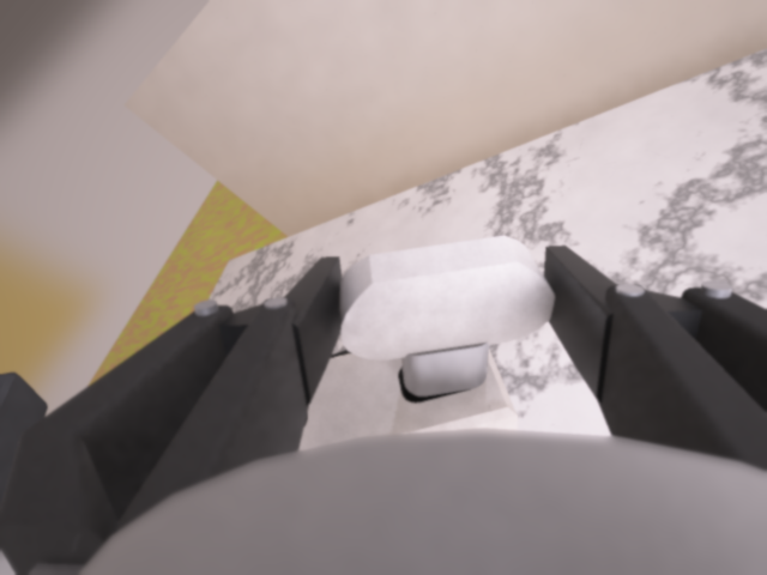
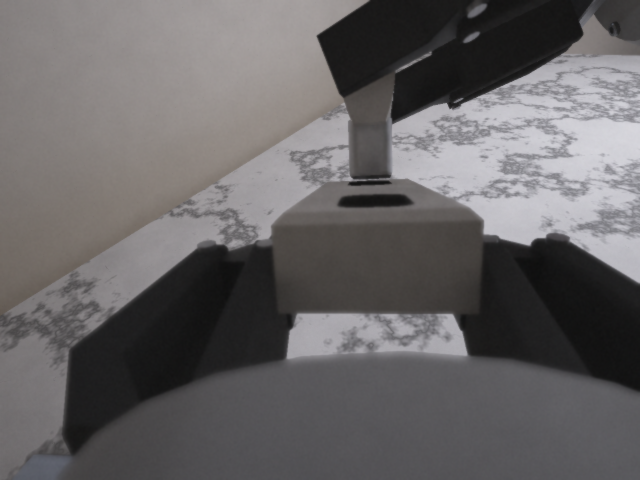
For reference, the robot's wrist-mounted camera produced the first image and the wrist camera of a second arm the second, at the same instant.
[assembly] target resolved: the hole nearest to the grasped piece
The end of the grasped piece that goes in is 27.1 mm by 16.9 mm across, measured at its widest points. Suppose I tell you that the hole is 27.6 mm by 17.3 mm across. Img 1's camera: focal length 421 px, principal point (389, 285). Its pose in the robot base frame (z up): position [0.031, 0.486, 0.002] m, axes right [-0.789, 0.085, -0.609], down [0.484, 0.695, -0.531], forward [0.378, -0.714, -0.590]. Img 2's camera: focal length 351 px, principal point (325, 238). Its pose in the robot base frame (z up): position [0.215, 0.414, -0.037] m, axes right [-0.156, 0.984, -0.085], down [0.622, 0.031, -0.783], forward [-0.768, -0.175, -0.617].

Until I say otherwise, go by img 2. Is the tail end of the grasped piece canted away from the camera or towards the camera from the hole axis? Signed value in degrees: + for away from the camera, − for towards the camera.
6.7
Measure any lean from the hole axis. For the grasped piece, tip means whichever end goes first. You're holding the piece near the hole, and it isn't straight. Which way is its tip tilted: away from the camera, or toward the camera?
toward
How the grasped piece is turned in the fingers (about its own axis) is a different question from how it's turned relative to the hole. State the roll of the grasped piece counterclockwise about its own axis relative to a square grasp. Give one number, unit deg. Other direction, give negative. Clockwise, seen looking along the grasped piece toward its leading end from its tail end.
9.0
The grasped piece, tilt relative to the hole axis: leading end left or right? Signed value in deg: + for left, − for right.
-0.4
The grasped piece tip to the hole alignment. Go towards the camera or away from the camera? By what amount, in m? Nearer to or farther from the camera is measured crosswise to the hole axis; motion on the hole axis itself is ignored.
Towards, 0.0019 m
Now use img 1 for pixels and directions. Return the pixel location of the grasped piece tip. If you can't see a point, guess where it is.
(443, 372)
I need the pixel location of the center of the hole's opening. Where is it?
(438, 375)
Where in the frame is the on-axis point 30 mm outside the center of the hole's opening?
(424, 317)
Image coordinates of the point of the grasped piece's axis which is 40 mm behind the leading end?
(441, 284)
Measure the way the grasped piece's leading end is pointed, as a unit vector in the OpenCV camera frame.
[0.10, 0.74, 0.67]
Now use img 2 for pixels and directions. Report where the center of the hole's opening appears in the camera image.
(369, 182)
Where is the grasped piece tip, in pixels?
(371, 177)
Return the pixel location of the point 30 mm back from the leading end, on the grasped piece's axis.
(369, 102)
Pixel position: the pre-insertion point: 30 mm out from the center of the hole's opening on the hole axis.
(367, 106)
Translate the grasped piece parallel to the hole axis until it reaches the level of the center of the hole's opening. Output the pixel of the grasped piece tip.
(371, 182)
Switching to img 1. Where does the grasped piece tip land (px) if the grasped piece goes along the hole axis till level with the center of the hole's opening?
(444, 376)
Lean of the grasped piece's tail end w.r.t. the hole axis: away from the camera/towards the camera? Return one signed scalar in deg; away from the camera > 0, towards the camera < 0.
0.6
